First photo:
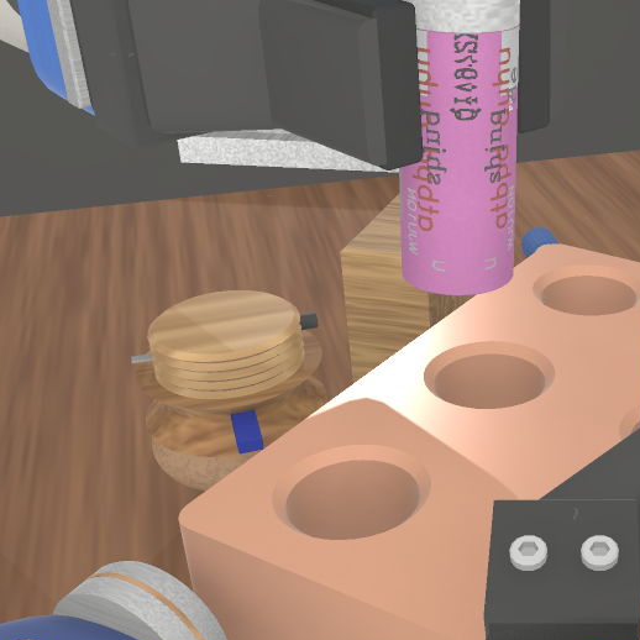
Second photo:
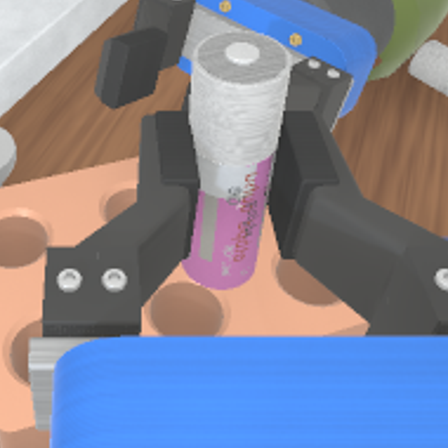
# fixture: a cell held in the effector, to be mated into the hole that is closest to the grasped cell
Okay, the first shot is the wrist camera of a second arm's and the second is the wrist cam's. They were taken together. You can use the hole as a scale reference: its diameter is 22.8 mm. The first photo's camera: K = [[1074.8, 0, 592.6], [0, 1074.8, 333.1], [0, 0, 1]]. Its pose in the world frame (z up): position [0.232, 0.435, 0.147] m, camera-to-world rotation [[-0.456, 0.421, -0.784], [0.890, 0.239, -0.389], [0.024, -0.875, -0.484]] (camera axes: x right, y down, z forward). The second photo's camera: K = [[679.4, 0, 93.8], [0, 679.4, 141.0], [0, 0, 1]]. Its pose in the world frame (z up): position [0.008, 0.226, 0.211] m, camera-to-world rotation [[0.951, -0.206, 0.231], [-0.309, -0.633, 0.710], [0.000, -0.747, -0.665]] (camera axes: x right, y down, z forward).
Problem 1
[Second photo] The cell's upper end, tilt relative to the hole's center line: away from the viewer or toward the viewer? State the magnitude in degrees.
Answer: toward, 0.9 deg
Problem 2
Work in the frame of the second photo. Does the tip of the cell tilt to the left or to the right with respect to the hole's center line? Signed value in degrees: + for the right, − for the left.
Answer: 2.6
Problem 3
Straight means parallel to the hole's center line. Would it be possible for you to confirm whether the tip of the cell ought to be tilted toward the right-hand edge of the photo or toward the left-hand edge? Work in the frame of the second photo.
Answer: It ought to be tilted toward the left-hand edge.
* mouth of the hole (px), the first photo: [489, 373]
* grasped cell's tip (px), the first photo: [458, 273]
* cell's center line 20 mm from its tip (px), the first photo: [458, 172]
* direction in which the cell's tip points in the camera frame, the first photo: [-0.05, 0.89, 0.45]
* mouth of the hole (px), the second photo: [187, 308]
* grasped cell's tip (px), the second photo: [217, 260]
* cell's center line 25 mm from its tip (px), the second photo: [225, 199]
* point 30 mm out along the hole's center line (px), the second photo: [196, 245]
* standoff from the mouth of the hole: 24.4 mm
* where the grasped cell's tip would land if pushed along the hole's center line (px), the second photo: [208, 310]
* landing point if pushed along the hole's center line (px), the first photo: [462, 383]
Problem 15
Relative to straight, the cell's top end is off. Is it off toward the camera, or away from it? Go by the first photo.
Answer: away
